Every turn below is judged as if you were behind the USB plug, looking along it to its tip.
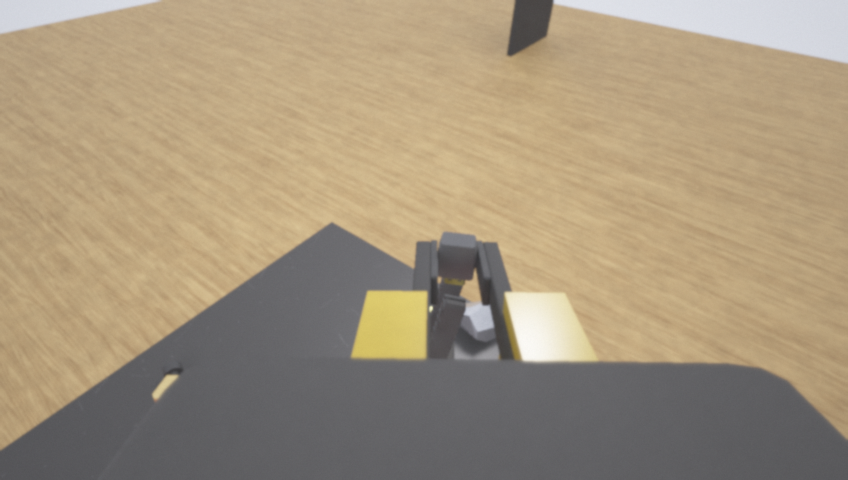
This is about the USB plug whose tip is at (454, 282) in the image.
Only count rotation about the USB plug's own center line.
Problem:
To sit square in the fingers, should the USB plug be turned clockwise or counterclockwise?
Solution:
Counterclockwise
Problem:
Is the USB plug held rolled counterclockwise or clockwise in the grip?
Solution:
Clockwise
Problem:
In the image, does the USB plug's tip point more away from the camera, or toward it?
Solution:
Away
